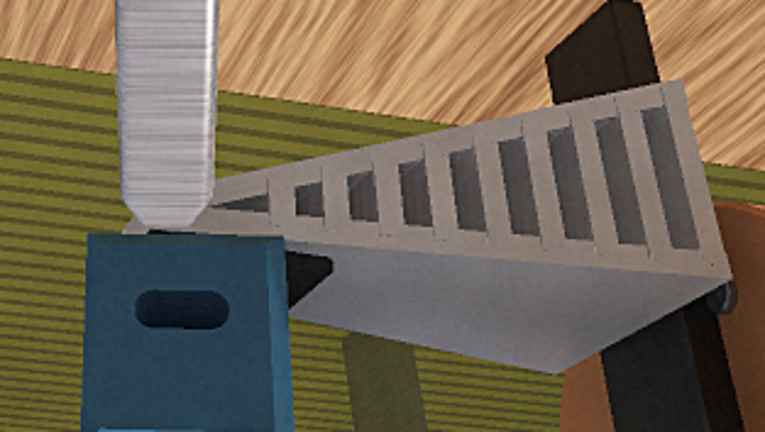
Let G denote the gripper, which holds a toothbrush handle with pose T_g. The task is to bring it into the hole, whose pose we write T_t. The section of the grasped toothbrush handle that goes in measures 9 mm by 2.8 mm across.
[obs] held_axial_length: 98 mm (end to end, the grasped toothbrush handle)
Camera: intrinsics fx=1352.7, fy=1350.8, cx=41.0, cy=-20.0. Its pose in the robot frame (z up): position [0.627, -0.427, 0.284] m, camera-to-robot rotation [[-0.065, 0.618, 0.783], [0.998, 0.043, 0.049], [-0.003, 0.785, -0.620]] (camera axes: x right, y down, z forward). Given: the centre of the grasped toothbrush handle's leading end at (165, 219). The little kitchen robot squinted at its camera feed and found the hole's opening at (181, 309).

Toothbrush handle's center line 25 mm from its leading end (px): (166, 33)
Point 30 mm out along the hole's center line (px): (181, 192)
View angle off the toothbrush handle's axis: 39.6°
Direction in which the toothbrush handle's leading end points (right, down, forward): [0.06, 0.76, 0.65]
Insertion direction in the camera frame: [0.09, 0.57, 0.82]
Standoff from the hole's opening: 2.31 cm
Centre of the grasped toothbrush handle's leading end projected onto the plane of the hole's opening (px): (168, 306)
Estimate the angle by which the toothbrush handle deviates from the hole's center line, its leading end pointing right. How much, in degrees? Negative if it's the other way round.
-1.0
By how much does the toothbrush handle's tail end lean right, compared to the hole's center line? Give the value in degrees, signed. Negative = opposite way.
1.0
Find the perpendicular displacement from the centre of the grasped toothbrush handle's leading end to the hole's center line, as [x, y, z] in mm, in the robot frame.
[-0.2, 1.5, 0.4]
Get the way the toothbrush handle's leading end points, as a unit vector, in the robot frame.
[0.97, 0.12, 0.20]
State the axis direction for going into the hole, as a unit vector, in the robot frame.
[0.99, 0.15, -0.06]
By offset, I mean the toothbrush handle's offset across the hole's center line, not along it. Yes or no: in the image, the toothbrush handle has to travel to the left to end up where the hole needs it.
No
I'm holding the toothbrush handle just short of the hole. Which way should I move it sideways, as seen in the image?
Right.
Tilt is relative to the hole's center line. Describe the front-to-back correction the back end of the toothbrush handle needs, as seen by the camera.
Leaning toward the camera
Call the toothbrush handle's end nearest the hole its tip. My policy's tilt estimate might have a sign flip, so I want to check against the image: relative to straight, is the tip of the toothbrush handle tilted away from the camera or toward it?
The tip is tilted toward the camera.
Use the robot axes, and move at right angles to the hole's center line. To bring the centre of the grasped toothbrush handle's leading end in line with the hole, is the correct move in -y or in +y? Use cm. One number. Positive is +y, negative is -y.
0.15
